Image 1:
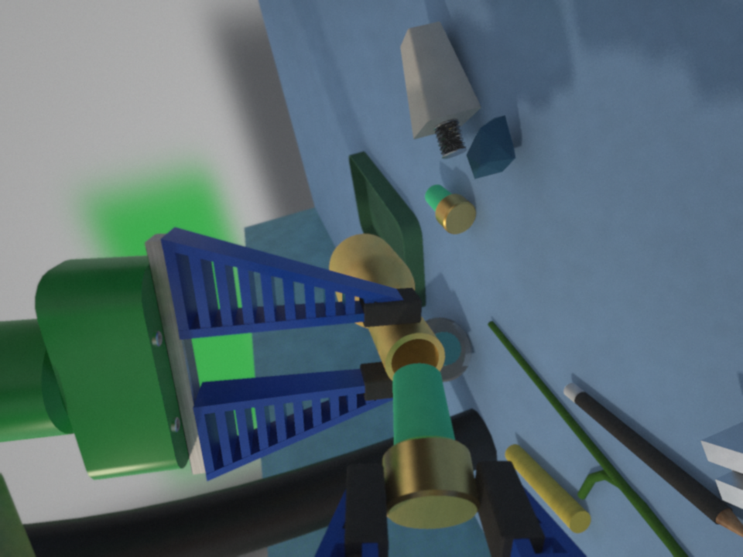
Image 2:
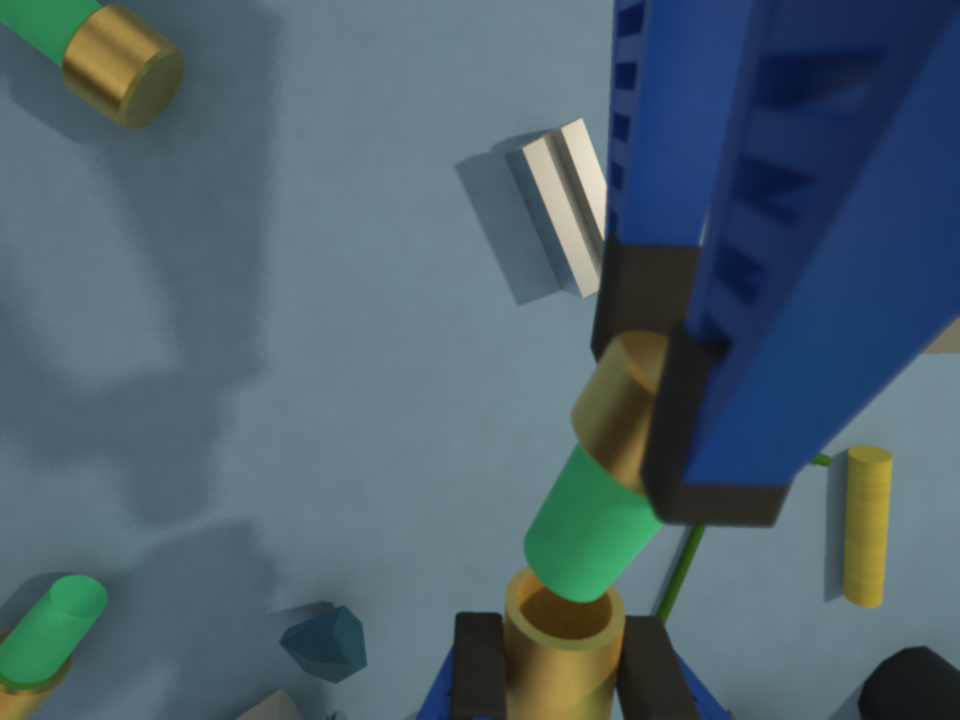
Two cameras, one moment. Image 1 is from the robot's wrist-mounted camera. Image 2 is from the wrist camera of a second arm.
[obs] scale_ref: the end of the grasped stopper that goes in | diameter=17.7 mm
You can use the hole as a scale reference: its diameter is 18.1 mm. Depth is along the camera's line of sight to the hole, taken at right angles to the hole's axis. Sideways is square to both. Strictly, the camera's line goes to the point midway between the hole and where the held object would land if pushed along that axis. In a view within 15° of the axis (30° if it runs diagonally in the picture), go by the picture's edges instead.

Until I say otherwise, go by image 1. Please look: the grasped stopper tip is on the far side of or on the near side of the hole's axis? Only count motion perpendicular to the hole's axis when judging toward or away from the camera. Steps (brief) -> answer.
Image 1: leading end at [416, 378], hole at [415, 360]
Image 2: leading end at [565, 559], hole at [564, 601]
Let g be the gap along the axis, d the offset away from image 1's camera, and s the offset to the right in image 1
s ≈ -2.4 mm
In image 1 it looks 5.3 mm out along the axis: 0.59 g + 0.81 d + 0.01 s = 5.3
In image 2 it looks -0.5 mm across the axis (right is positive): 0.79 d - 0.62 s = -0.5
Solving: g = 12.5 mm, d = -2.5 mm
Final answer: Near side
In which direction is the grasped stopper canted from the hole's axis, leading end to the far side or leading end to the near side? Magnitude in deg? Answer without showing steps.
14° to the near side
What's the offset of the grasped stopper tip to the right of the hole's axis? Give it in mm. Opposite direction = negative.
-2.4
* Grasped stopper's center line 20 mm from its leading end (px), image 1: [423, 434]
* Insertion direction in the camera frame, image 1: [-0.20, -0.35, 0.92]
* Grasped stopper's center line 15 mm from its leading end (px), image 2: [605, 502]
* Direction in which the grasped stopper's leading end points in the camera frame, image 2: [-0.37, 0.81, 0.46]
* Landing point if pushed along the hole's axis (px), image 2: [560, 614]
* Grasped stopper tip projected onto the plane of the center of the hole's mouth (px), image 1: [406, 358]
